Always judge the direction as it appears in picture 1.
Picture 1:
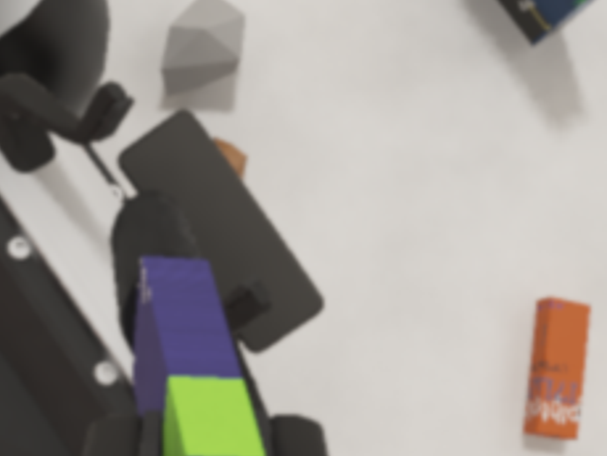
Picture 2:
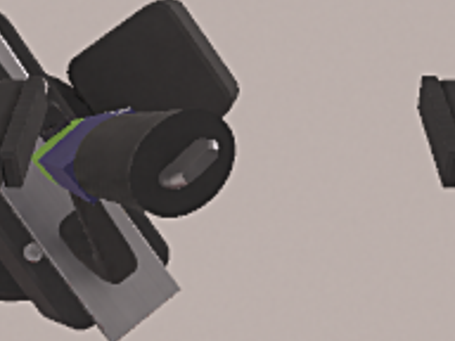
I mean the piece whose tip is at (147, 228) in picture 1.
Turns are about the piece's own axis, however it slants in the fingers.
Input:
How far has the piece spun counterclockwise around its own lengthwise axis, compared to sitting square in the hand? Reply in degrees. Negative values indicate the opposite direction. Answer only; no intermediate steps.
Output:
-6
